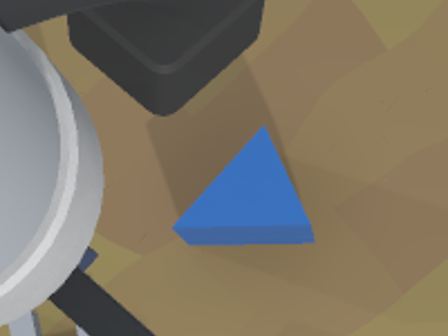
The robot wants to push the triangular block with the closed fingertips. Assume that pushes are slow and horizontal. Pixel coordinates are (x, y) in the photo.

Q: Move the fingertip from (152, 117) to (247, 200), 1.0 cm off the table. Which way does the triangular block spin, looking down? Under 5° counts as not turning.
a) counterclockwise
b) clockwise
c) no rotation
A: c
